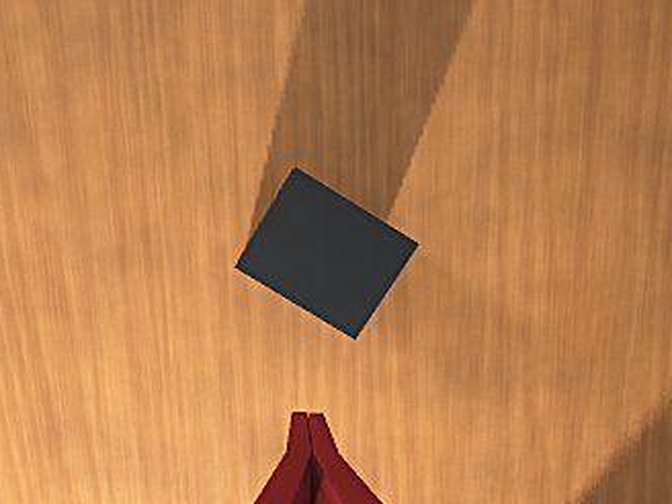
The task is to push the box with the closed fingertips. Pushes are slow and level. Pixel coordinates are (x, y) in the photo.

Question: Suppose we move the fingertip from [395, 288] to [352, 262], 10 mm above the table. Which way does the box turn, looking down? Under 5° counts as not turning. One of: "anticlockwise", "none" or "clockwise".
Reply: none

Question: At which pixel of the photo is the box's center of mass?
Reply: [319, 245]

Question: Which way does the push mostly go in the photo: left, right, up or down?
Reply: left
